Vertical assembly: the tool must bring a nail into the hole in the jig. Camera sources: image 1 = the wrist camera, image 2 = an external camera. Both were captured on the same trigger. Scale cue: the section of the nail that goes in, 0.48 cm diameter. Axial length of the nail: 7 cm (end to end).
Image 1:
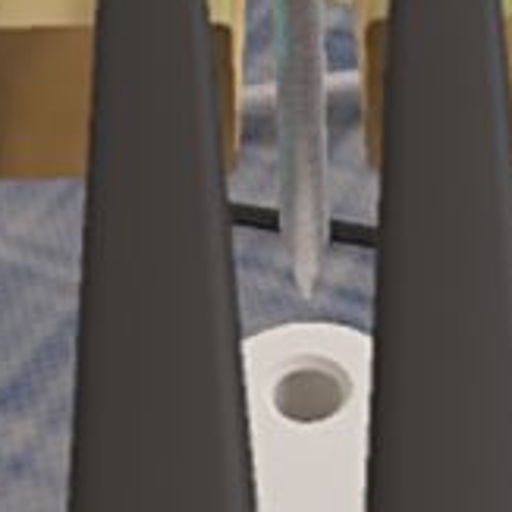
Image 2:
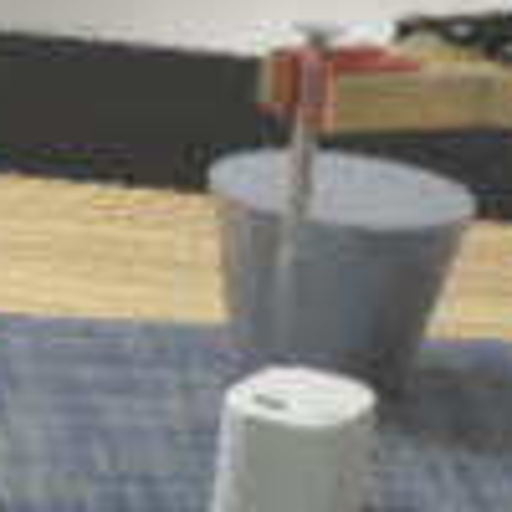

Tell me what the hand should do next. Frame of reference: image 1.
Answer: It's lined up and straight, so push it straight in.
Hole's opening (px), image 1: [307, 387]
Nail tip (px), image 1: [305, 296]
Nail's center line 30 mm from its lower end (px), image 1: [299, 39]
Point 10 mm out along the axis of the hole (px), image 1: [305, 308]
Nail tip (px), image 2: [280, 350]
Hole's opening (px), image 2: [274, 401]
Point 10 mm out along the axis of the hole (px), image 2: [279, 357]
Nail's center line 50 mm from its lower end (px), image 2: [307, 122]
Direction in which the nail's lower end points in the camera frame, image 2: [-0.11, 0.95, 0.31]
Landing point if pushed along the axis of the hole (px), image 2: [274, 401]
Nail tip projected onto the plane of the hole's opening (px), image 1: [308, 388]
